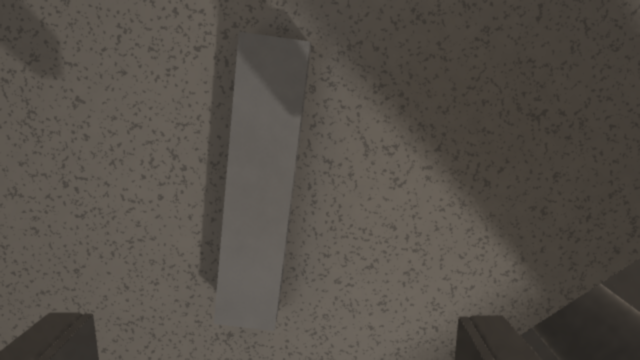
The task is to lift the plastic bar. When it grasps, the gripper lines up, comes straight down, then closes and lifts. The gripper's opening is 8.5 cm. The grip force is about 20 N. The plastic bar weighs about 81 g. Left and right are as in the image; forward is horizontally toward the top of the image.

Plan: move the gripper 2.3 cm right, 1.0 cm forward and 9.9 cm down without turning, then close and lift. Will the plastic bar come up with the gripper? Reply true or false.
false

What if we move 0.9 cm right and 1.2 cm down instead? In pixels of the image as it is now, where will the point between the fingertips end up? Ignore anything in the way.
(316, 317)
